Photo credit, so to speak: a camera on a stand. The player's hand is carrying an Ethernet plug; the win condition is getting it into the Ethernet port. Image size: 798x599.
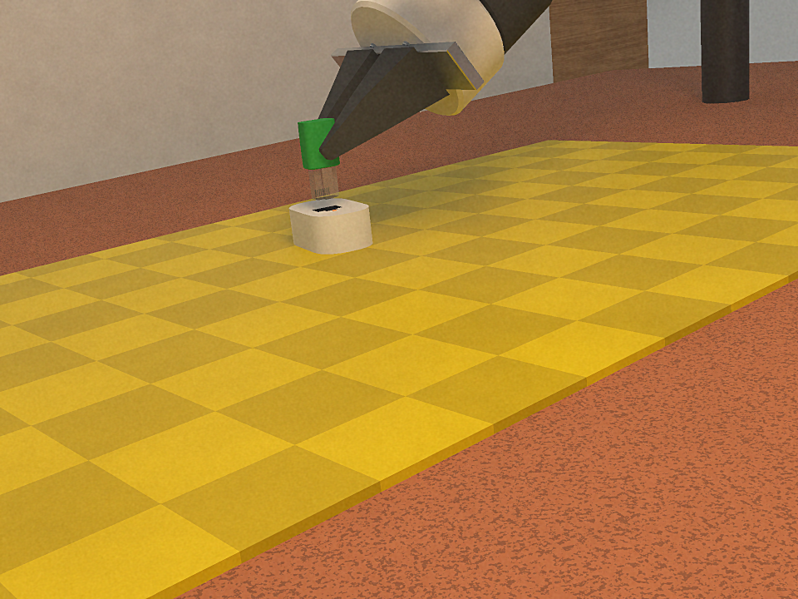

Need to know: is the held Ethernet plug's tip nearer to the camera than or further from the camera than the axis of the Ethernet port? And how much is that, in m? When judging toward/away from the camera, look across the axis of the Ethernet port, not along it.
Unclear from this view: probably between 0.0020 m nearer and 0.0100 m further. I'd look again from closer, or from another side.
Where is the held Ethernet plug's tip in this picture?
(325, 197)
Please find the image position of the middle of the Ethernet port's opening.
(327, 208)
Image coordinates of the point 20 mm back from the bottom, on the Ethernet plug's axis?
(320, 156)
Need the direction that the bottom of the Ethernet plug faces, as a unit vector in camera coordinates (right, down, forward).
[0.10, 0.96, 0.28]
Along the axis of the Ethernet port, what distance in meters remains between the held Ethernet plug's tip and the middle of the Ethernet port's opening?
0.0054 m
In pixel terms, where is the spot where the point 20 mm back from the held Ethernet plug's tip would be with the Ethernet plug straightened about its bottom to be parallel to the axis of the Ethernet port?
(320, 156)
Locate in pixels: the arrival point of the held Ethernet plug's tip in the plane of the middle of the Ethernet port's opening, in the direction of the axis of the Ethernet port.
(327, 208)
